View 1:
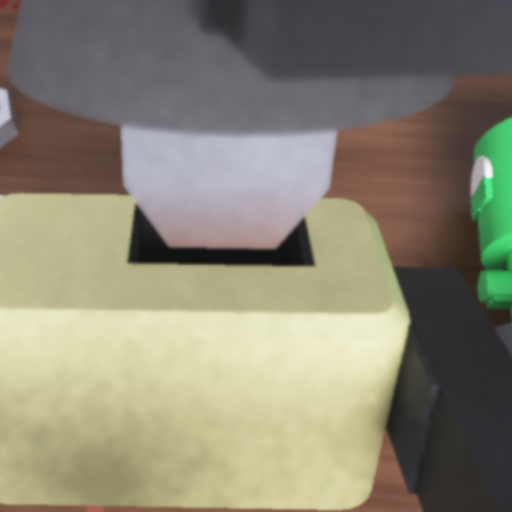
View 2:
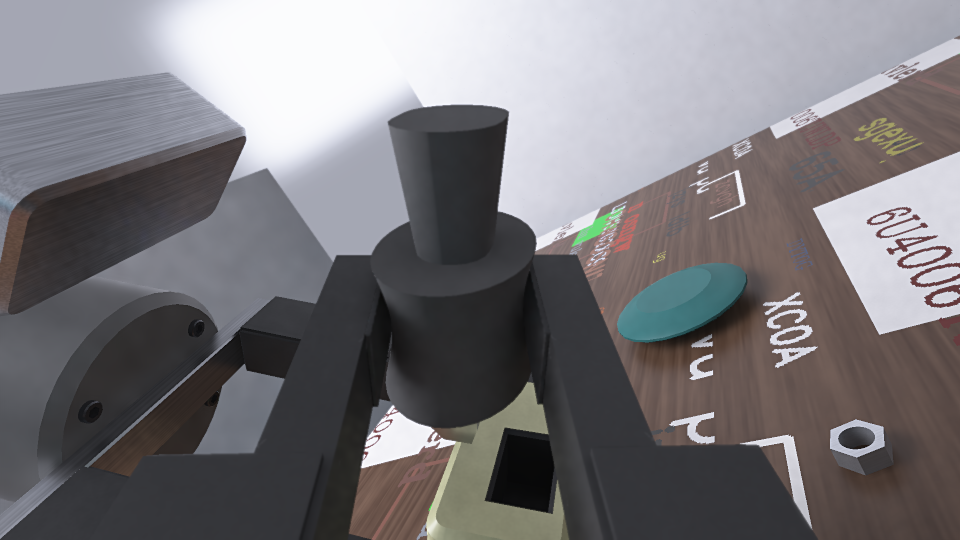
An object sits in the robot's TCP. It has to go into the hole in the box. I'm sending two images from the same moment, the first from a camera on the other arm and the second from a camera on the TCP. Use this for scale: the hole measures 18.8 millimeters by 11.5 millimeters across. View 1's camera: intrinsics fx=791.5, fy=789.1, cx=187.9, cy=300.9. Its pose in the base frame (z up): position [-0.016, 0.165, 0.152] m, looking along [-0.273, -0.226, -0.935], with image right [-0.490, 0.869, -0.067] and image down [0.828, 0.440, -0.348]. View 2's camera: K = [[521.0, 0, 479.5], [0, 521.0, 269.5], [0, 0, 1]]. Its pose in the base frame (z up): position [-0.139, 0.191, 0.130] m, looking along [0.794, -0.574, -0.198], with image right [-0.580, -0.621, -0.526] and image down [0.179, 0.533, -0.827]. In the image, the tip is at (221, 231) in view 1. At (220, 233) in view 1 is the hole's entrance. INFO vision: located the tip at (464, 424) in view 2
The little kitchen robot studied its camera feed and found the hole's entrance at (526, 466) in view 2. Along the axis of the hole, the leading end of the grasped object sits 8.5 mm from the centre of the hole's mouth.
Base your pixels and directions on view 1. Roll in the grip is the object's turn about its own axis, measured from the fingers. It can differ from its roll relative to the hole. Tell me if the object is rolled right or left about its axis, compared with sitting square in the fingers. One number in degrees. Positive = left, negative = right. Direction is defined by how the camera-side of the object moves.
+16

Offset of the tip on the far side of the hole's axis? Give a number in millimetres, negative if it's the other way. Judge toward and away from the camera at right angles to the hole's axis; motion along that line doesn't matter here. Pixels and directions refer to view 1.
-13.6

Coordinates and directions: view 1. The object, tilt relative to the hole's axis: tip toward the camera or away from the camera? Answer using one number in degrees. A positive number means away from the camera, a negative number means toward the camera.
0

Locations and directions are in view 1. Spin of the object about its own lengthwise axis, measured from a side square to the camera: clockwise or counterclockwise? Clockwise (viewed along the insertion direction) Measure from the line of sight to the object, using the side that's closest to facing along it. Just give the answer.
Counterclockwise
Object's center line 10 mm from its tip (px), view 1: (225, 135)
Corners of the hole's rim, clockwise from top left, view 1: (142, 207), (295, 209), (306, 261), (136, 259)
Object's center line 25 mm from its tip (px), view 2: (459, 324)
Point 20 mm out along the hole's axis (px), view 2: (529, 392)
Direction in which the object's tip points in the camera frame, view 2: [0.02, 0.89, 0.45]
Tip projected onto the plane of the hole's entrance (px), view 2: (465, 454)
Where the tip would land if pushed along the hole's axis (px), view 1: (218, 302)
